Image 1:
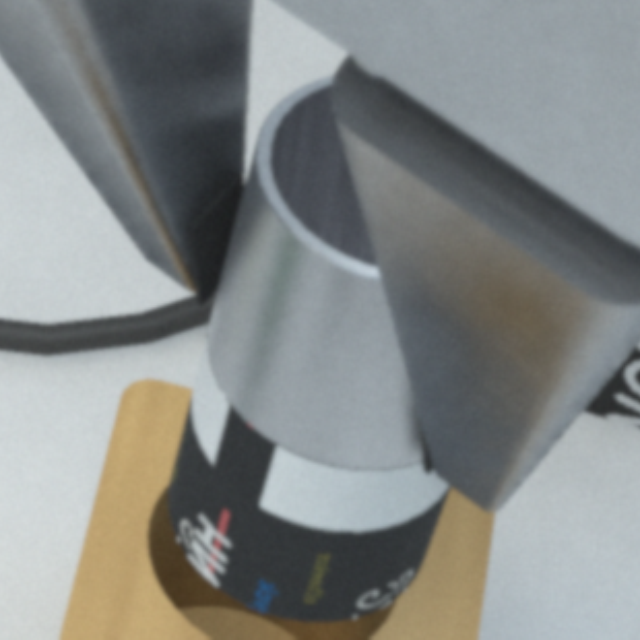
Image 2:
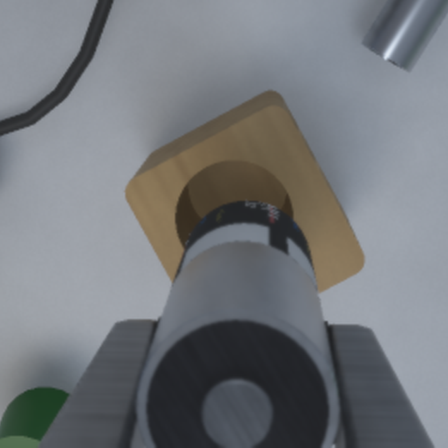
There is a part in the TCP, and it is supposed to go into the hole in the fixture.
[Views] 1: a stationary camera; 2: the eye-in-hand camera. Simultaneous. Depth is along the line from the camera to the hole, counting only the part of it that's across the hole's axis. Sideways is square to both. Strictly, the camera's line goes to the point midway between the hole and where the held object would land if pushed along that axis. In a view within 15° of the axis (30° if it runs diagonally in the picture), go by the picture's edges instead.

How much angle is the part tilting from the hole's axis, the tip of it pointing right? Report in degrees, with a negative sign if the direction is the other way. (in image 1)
1
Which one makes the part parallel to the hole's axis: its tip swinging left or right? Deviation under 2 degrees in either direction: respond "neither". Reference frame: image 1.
neither
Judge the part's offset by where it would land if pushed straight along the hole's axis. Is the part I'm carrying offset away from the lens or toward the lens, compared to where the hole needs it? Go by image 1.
It's offset toward the lens.
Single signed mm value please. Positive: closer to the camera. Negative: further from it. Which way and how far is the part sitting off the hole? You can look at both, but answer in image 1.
5.5
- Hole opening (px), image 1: x=274, y=553
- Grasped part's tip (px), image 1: x=297, y=515
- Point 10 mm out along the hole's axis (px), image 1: x=293, y=495
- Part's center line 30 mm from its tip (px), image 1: x=357, y=320
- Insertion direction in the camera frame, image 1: [-0.09, 0.70, 0.71]
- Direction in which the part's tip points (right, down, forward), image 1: [-0.07, 0.71, 0.70]
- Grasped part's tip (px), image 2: x=247, y=263
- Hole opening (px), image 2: x=234, y=218
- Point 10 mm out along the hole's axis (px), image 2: x=232, y=233
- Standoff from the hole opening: 14.2 mm
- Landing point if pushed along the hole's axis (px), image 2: x=247, y=239
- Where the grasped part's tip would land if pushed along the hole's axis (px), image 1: x=270, y=597
